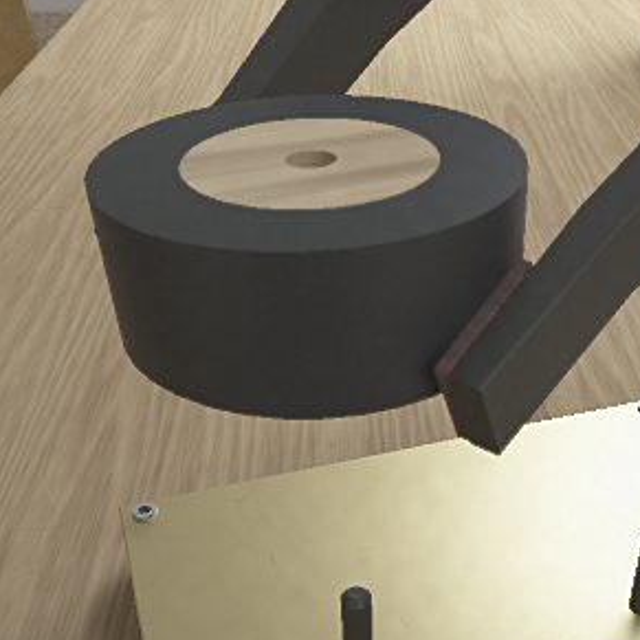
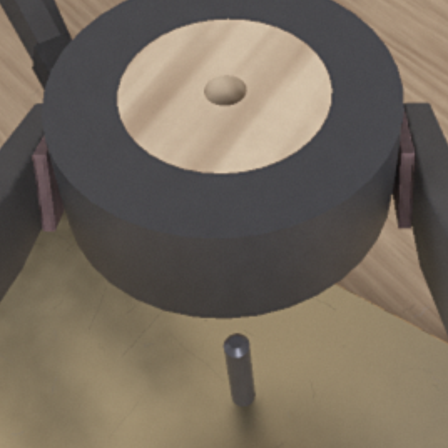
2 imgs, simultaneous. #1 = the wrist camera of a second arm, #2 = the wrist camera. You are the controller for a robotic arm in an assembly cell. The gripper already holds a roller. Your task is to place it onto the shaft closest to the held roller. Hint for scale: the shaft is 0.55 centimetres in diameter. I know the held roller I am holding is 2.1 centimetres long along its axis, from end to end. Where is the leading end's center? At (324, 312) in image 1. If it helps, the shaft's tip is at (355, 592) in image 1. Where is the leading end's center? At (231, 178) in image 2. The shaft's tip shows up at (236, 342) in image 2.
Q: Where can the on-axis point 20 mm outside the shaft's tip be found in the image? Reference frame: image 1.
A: (352, 504)
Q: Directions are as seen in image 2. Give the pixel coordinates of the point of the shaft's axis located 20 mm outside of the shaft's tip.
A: (229, 291)
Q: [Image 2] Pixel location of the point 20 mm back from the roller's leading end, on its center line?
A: (225, 96)
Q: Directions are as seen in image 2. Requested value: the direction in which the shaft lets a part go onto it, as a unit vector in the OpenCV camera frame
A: [0.00, 0.68, 0.73]
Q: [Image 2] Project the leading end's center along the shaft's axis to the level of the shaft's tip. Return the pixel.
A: (249, 336)
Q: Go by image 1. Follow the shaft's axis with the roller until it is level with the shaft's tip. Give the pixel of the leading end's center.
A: (339, 589)
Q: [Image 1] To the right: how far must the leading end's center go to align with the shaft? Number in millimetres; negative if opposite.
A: 2.8
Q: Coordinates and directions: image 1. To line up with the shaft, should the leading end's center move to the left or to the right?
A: Right
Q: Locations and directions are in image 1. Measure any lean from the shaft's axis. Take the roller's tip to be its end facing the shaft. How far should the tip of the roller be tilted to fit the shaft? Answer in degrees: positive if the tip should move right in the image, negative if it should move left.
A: -2°
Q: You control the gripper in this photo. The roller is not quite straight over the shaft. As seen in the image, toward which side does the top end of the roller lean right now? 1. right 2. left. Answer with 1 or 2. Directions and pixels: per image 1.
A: 2
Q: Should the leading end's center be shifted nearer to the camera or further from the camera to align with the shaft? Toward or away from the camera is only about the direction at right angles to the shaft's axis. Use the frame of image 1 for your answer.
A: Nearer
